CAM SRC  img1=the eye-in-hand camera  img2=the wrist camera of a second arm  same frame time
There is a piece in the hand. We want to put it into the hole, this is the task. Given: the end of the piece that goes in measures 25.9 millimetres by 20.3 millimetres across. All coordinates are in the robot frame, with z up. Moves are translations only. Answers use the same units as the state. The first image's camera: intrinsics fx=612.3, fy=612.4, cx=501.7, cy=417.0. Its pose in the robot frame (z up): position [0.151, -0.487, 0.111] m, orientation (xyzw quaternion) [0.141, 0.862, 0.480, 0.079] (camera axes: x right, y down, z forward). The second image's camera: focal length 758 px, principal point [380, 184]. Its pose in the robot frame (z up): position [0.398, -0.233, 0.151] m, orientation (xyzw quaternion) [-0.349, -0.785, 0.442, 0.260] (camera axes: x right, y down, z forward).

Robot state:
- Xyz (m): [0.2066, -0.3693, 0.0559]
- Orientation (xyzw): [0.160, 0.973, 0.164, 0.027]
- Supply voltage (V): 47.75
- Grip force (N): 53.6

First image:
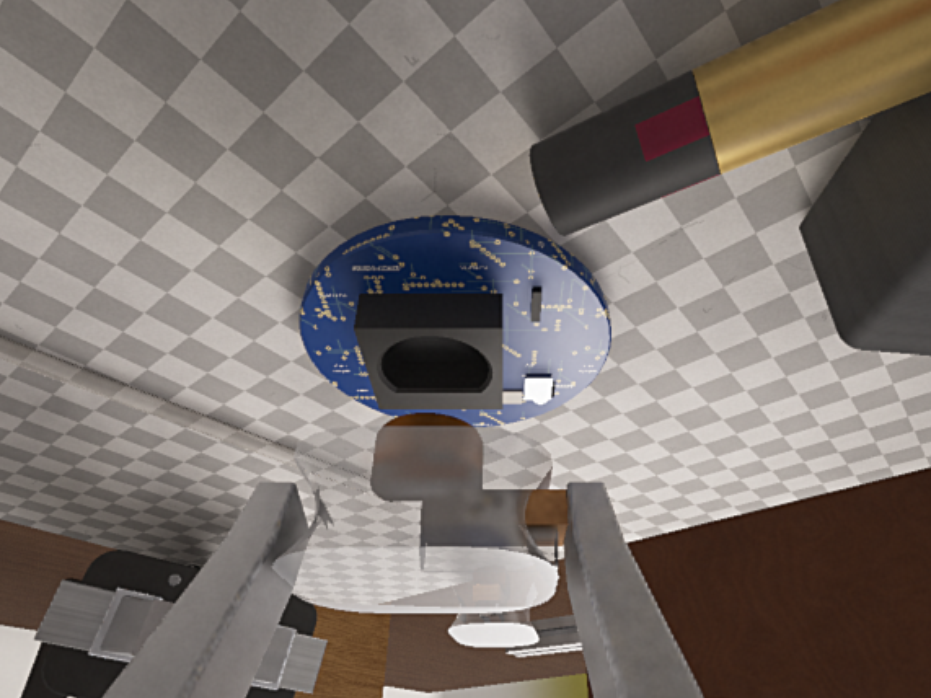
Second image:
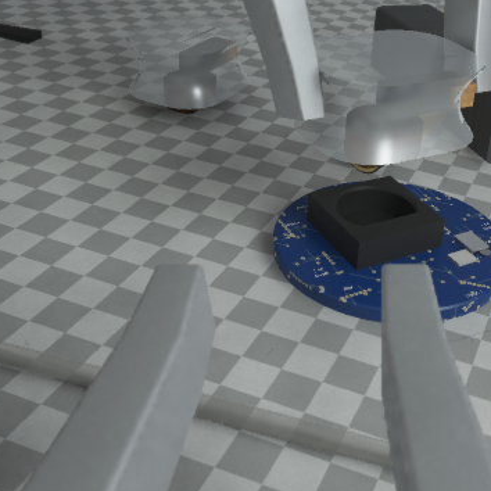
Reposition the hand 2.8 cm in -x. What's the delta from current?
[-0.0280, 0.0000, 0.0000]
